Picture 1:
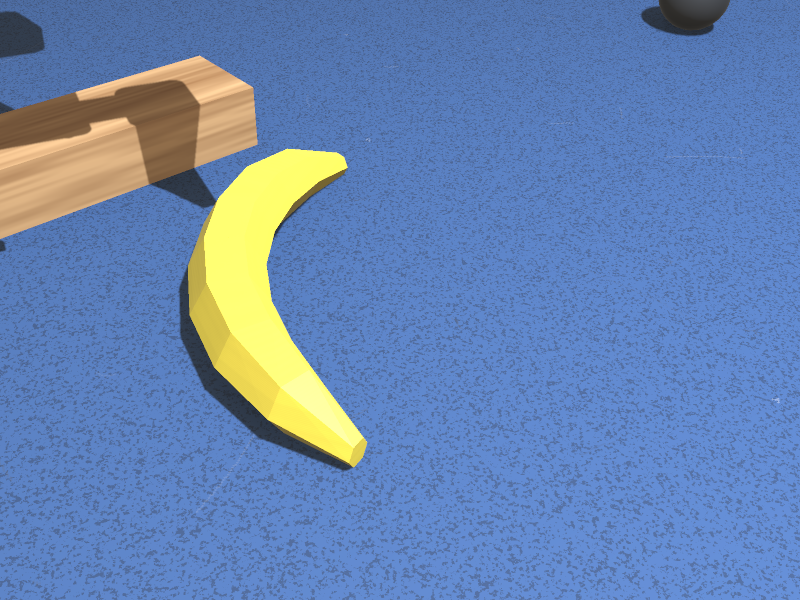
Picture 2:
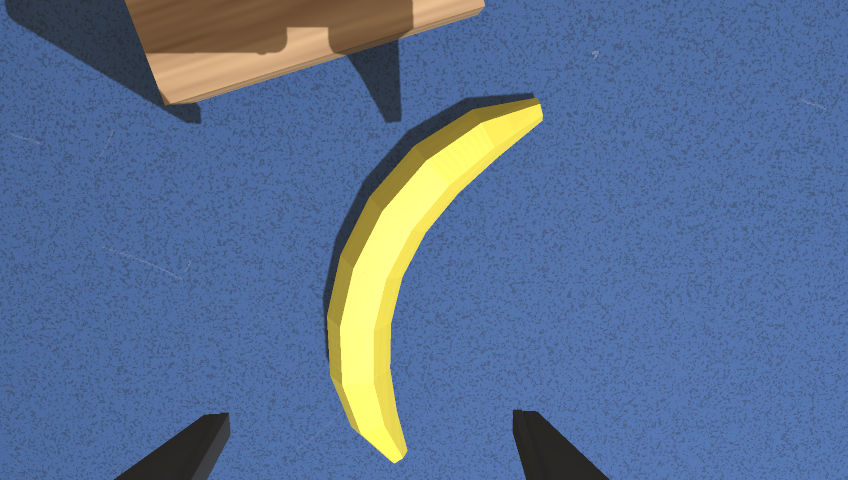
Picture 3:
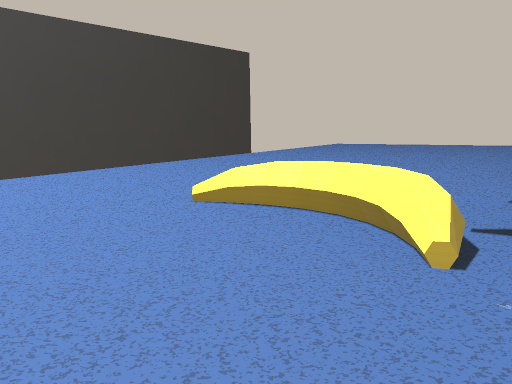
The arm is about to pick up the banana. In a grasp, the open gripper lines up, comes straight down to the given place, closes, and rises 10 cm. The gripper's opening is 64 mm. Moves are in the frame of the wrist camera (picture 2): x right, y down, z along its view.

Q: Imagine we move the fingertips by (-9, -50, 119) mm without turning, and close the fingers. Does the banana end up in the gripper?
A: Yes.

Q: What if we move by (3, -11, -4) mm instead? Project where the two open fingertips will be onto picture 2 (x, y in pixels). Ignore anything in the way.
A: (236, 379) and (526, 376)

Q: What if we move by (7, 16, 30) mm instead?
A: (288, 449) and (521, 446)

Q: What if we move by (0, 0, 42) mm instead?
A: (273, 382) and (492, 379)
